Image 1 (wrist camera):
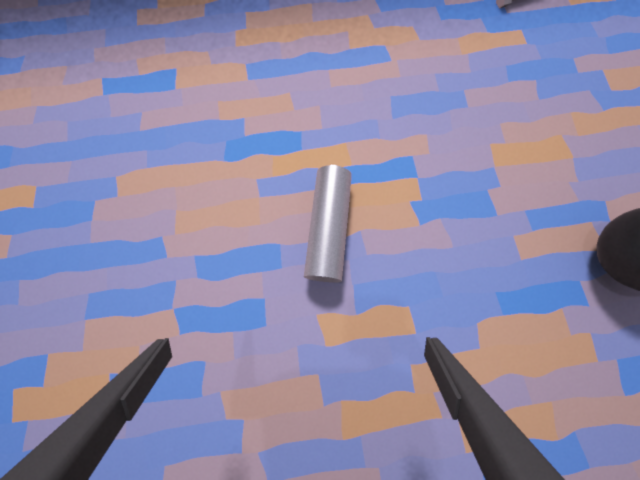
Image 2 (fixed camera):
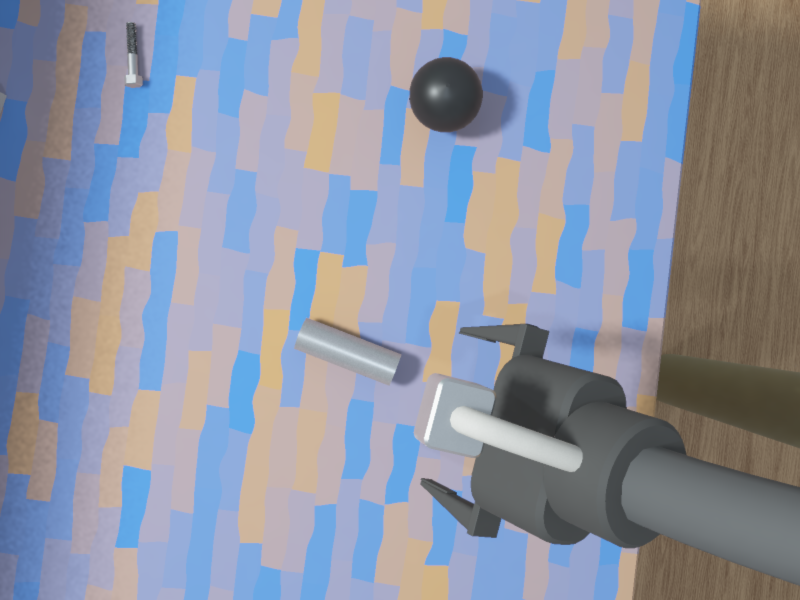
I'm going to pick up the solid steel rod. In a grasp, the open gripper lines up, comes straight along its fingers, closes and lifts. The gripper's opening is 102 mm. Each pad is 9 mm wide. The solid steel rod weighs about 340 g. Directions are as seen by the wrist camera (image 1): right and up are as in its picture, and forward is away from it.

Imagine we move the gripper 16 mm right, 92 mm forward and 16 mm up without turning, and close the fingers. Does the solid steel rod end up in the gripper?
Yes.

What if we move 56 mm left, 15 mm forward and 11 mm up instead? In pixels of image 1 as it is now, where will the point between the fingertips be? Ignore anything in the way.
[174, 310]

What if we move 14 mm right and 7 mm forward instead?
[331, 340]

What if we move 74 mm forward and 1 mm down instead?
[305, 307]

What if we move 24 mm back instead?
[292, 372]

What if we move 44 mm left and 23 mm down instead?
[189, 403]

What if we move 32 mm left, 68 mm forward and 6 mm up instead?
[254, 299]
